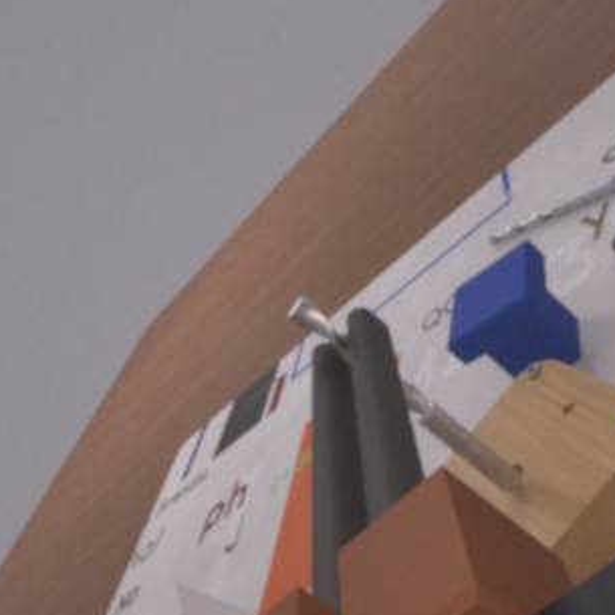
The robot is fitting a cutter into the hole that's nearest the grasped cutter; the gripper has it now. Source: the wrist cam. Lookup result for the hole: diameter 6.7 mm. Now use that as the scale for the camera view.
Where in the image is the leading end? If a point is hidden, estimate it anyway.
(512, 483)
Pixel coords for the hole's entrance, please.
(511, 476)
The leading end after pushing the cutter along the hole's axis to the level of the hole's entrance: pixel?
(516, 486)
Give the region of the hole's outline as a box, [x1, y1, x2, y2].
[500, 464, 522, 488]
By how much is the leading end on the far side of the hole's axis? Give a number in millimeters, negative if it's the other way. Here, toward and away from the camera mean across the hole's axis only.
-3.9
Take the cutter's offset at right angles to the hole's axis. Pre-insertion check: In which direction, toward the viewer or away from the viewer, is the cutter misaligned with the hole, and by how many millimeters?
Toward the viewer, 3.9 mm
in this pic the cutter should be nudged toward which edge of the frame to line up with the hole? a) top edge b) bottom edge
a
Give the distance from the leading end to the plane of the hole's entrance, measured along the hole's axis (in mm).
1.4
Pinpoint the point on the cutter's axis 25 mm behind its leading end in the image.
(439, 423)
